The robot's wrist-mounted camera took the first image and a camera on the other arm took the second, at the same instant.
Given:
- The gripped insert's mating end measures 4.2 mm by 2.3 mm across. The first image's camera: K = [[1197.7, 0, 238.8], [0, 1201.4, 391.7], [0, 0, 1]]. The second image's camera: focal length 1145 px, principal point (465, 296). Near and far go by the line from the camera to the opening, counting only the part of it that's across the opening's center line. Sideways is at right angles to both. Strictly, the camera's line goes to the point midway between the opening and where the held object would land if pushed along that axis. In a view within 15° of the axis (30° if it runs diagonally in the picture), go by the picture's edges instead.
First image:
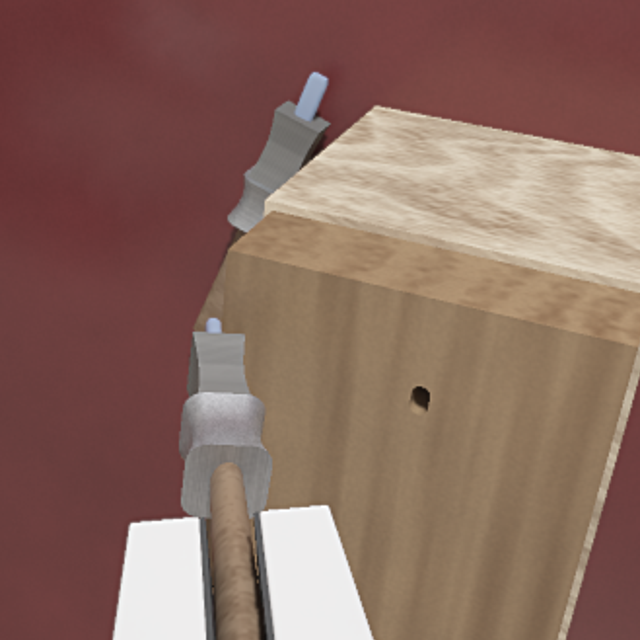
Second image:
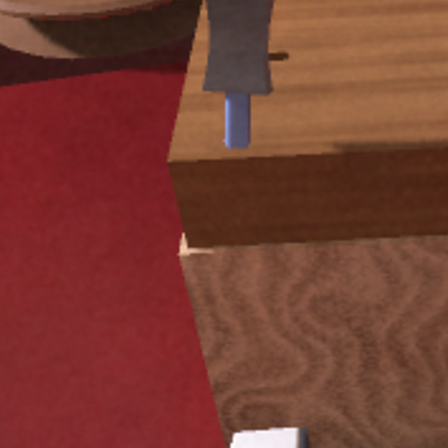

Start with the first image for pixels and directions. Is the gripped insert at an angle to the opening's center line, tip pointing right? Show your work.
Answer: Tip at (212, 326)
50 mm back along its center line: (233, 559)
If it were straight, that would be at (47, 491)
The difference has a component of 188.3 px right
At about 8.36 px/mm, that's 188.3 / 8.36 = 22.5 mm
Its rear end leans asin(22.5 / 50) = 27° that way, so its tip points left
Answer: No

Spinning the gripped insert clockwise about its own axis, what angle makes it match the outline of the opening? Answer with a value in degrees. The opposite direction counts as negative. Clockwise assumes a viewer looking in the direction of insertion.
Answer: -3
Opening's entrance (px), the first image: (419, 400)
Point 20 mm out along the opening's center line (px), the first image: (382, 465)
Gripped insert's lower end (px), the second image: (237, 147)
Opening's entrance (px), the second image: (278, 56)
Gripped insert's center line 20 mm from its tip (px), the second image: (239, 23)
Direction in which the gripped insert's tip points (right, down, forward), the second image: [-0.07, 0.96, 0.26]
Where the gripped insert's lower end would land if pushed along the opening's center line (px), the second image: (239, 159)
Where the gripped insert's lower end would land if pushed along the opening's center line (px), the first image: (218, 320)
